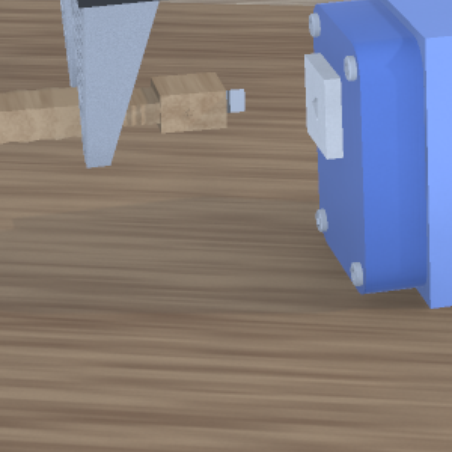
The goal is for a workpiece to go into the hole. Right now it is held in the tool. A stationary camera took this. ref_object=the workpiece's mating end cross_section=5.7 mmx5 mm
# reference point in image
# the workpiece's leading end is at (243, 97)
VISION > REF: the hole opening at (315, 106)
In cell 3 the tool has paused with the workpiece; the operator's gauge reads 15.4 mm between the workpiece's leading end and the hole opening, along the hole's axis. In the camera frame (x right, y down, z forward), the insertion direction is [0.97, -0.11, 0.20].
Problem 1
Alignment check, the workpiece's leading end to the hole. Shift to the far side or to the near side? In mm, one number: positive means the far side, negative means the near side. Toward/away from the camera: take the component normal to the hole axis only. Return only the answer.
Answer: -9.6
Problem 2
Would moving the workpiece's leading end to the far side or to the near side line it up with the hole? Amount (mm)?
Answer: Near side, 9.6 mm
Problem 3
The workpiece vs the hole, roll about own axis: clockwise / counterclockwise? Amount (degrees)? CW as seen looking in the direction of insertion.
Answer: Unclear from this view: somewhere between 8.0° clockwise and 22.0° counterclockwise. I'd look again from closer, or from another side.
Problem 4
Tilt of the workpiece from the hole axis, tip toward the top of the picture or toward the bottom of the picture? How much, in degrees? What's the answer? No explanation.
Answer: Down, 1.5°
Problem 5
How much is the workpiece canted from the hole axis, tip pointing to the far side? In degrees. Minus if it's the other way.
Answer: 0.6
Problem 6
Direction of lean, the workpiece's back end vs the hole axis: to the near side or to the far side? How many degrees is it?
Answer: Near side, 0.6°
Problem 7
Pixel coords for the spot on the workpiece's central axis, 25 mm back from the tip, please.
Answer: (140, 106)
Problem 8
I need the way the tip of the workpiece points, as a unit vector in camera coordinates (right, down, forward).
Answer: [0.97, -0.08, 0.21]
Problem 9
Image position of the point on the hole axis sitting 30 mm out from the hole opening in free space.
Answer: (191, 120)
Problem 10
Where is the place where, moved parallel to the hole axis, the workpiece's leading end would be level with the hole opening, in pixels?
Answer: (305, 91)
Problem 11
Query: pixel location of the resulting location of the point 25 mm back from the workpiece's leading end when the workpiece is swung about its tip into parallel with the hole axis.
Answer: (140, 108)
